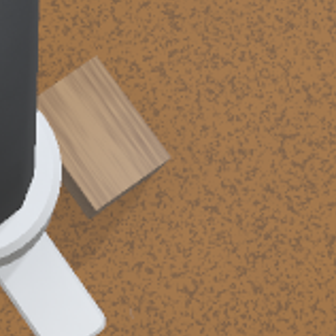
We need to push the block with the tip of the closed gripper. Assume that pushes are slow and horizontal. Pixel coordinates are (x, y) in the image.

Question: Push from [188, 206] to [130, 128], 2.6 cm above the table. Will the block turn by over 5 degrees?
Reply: Yes
